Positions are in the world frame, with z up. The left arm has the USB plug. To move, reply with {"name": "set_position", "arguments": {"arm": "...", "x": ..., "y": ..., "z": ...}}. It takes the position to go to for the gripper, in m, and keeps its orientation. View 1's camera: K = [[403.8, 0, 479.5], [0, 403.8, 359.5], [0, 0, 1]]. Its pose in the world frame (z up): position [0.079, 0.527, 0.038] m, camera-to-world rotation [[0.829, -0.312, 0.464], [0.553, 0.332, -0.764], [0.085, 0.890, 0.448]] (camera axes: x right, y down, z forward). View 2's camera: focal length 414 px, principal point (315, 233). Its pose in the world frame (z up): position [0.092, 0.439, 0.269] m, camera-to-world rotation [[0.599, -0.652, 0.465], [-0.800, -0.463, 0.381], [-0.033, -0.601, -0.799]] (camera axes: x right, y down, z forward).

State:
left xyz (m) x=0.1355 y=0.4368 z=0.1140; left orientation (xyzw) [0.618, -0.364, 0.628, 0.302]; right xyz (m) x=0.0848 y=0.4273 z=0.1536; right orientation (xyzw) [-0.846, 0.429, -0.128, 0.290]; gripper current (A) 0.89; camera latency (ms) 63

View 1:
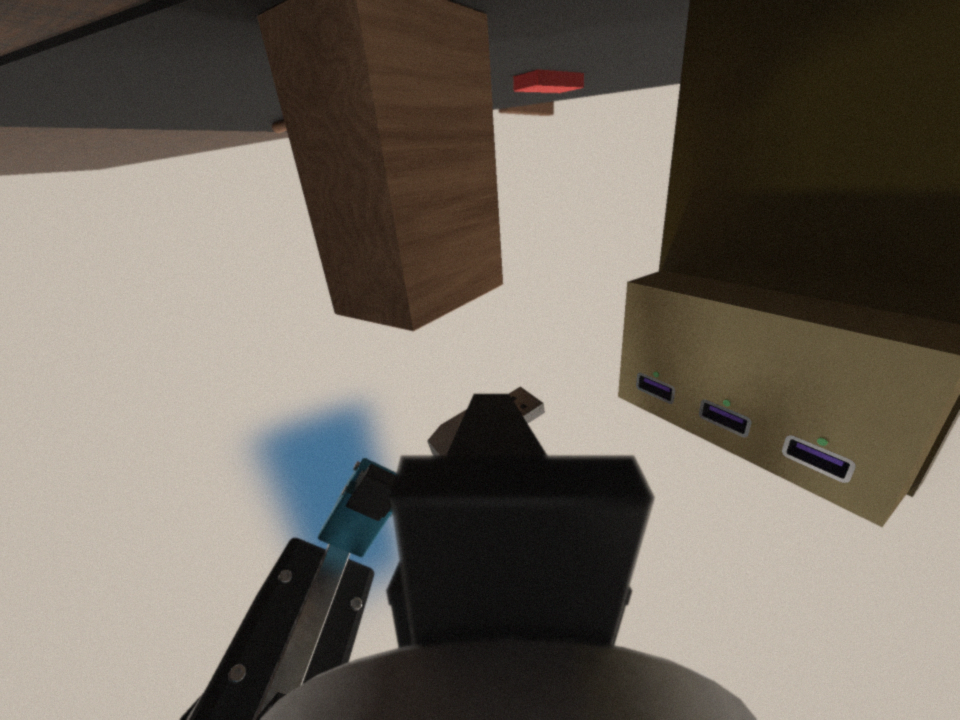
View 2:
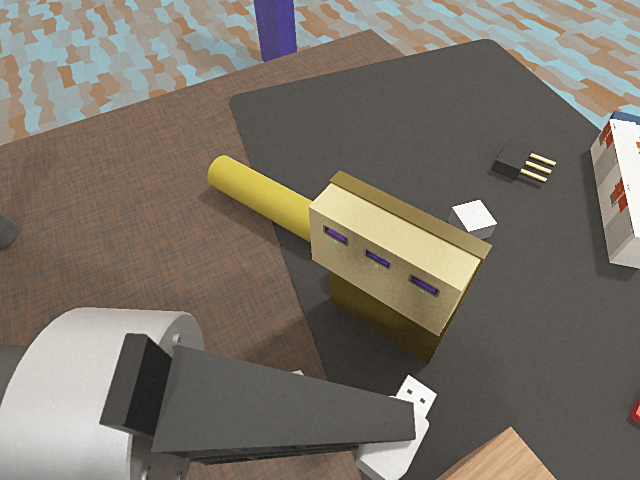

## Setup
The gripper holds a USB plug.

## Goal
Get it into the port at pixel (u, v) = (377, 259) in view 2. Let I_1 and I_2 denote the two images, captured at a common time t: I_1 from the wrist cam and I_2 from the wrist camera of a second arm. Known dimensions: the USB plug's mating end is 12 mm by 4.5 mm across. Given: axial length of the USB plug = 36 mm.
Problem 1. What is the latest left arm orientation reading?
[0.618, -0.364, 0.628, 0.302]
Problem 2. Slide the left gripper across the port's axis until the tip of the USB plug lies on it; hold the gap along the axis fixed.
{"name": "set_position", "arguments": {"arm": "left", "x": 0.1355, "y": 0.4789, "z": 0.1163}}
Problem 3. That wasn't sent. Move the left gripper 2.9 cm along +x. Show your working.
Now at x=0.1355 y=0.4368 z=0.1140
Move by x=0.0290 y=0.0000 z=0.0000
x: 0.1355 + 0.0290 = 0.1645
y: 0.4368 + 0.0000 = 0.4368
z: 0.1140 + 0.0000 = 0.1140
=> {"name": "set_position", "arguments": {"arm": "left", "x": 0.1645, "y": 0.4368, "z": 0.1140}}
